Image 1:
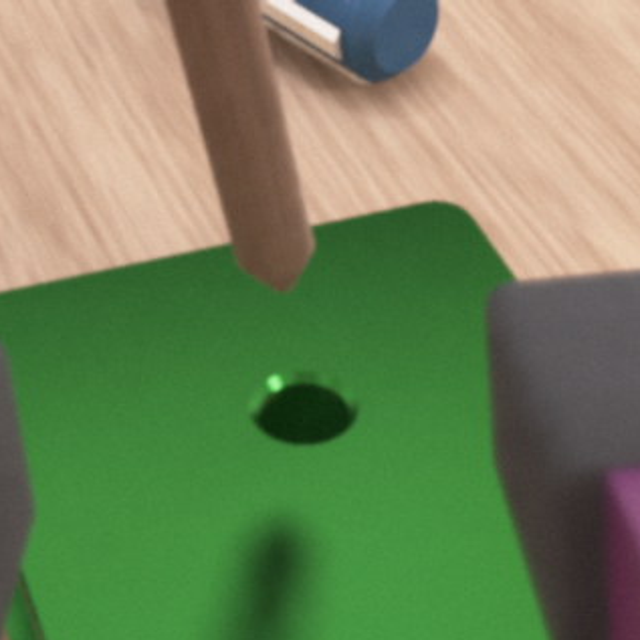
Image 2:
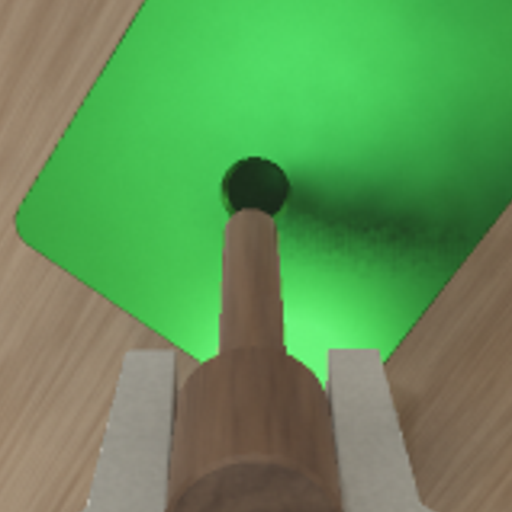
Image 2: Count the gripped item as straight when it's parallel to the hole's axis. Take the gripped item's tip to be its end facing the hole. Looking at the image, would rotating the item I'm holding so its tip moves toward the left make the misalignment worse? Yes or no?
Yes
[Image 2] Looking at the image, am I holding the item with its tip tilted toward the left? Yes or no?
Yes
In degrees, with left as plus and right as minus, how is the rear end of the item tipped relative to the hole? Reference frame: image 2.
-9°
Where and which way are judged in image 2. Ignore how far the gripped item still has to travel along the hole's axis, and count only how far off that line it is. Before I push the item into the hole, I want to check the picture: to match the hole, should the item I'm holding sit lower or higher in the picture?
higher
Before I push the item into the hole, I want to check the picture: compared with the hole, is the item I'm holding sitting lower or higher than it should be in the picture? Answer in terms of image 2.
lower
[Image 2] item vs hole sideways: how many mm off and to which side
1.8 mm, right
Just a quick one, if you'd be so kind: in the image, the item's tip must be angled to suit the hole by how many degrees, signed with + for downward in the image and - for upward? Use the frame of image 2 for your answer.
+6°
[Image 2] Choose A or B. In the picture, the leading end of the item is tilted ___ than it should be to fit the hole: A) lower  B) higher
B
